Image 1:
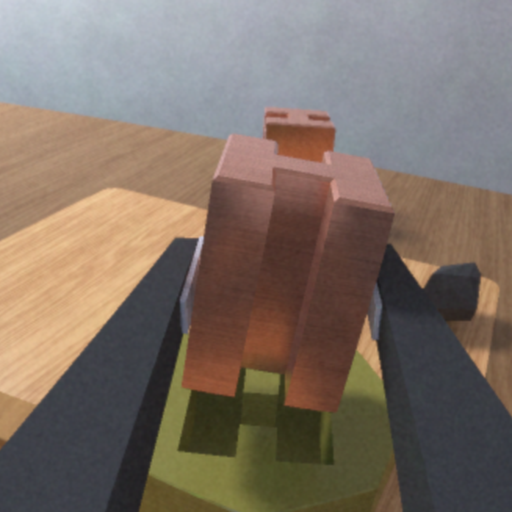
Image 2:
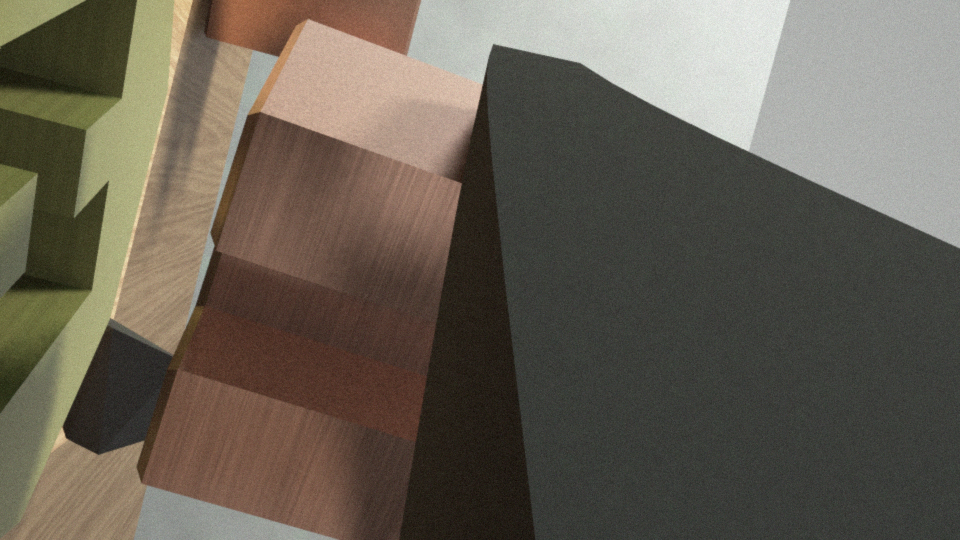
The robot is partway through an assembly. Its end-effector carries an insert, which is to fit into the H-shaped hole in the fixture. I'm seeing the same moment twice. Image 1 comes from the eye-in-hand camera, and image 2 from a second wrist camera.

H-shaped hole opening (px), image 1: [259, 409]
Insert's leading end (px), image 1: [262, 360]
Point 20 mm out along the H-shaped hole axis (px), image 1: [265, 357]
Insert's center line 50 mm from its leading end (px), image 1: [296, 201]
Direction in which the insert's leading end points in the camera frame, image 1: [-0.16, 0.93, 0.34]
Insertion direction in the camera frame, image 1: [-0.06, 0.93, 0.37]
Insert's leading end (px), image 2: [223, 226]
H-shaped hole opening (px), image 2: [57, 197]
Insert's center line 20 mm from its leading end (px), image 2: [391, 282]
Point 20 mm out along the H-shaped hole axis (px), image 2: [238, 242]
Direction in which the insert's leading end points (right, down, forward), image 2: [-0.93, -0.32, -0.19]
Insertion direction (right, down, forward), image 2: [-0.96, -0.24, -0.12]
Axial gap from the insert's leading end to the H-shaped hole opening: 18 mm
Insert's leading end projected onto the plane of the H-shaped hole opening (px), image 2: [62, 186]
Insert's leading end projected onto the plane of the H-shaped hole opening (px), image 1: [257, 405]
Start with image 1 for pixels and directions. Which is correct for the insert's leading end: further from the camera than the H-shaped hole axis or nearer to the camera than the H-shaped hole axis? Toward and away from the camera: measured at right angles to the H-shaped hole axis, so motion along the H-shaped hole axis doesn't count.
Further
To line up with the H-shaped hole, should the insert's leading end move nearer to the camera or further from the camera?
Nearer
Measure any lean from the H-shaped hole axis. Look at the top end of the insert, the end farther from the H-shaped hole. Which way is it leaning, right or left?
Right
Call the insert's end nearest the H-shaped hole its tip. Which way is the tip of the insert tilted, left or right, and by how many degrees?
Left, 6 degrees
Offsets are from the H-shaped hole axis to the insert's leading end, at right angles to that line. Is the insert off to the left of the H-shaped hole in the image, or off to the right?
It's off to the left.
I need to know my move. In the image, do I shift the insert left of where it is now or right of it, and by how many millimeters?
Right of it, 1 mm
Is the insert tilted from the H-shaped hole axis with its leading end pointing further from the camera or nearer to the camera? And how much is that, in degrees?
Nearer, 2°
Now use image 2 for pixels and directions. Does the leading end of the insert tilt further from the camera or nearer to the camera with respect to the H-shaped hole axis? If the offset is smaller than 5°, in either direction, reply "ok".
ok
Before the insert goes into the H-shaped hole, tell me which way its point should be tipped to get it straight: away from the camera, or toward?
Away
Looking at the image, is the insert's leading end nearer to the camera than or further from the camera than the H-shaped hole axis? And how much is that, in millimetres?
Further, 1 mm
